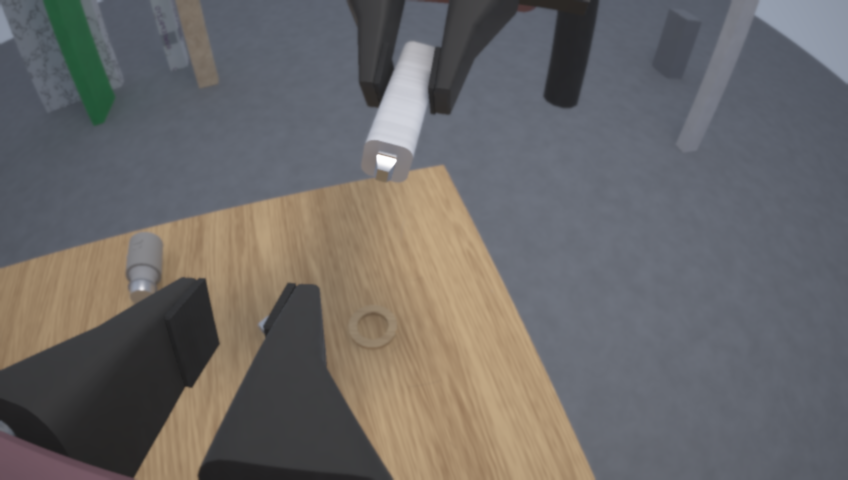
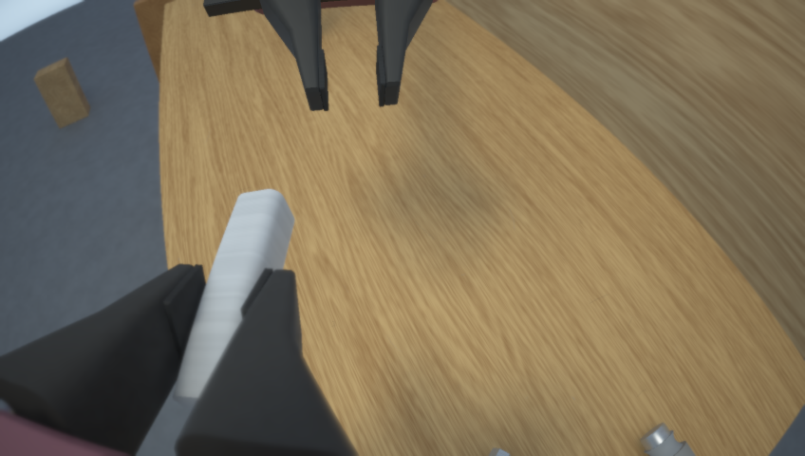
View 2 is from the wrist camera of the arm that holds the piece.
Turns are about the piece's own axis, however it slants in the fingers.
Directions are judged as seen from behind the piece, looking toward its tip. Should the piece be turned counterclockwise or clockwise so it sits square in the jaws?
Clockwise
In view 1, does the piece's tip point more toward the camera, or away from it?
Toward
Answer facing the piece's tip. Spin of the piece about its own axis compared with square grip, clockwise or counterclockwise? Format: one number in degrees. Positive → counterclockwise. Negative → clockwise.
-12
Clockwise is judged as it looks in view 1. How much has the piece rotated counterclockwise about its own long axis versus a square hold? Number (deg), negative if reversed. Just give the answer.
-12
